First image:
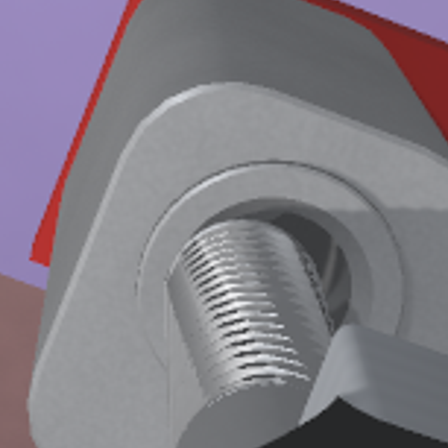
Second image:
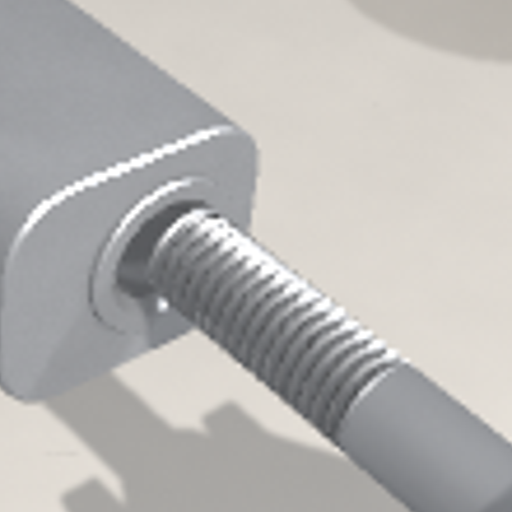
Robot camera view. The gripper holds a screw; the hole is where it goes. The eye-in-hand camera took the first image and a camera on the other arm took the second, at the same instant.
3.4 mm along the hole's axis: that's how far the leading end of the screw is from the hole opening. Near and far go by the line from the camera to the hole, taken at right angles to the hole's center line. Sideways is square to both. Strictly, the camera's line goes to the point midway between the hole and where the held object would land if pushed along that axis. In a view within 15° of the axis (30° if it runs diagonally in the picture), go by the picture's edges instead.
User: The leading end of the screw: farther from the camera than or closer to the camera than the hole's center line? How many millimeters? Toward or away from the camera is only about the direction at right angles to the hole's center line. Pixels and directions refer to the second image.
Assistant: 2.5 mm closer
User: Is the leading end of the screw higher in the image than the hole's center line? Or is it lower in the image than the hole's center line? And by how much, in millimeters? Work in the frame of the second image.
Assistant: 2.8 mm higher
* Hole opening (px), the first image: (271, 294)
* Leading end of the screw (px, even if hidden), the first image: (241, 289)
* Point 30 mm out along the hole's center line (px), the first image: (295, 413)
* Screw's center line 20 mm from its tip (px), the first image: (253, 365)
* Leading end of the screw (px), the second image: (185, 249)
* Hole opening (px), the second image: (166, 257)
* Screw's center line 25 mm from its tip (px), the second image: (295, 341)
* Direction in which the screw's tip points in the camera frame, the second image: [-0.62, -0.46, 0.63]
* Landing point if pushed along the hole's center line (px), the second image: (170, 237)
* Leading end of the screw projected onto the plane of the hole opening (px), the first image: (239, 278)
